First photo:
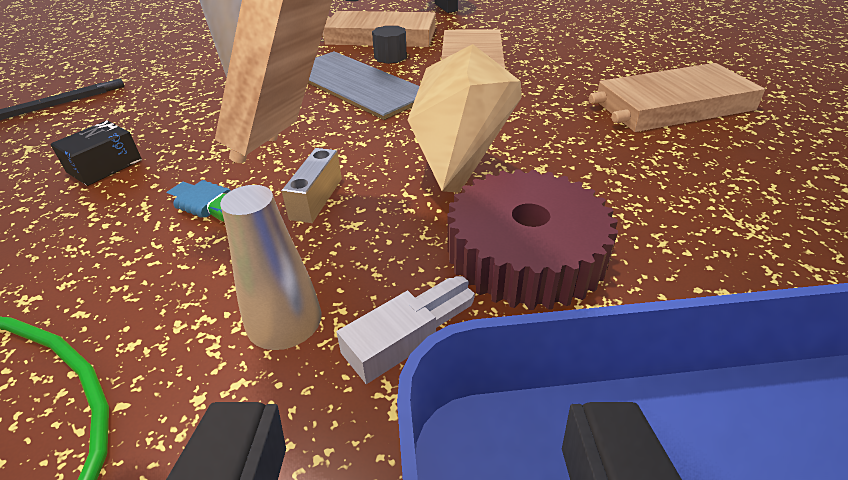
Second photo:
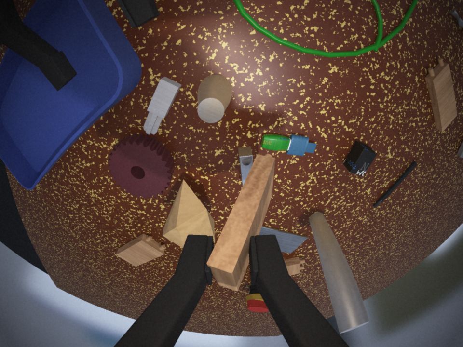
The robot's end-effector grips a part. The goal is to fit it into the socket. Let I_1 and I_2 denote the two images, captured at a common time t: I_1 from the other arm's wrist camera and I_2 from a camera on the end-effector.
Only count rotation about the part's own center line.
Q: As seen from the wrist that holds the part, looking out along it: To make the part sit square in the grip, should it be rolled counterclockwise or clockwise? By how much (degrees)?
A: 5° clockwise
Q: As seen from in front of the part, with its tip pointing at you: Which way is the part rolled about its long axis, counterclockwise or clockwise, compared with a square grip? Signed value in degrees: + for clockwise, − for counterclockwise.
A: 5
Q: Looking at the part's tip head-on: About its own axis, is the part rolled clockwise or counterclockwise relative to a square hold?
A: Clockwise
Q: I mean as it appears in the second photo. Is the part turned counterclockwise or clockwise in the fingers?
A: Counterclockwise
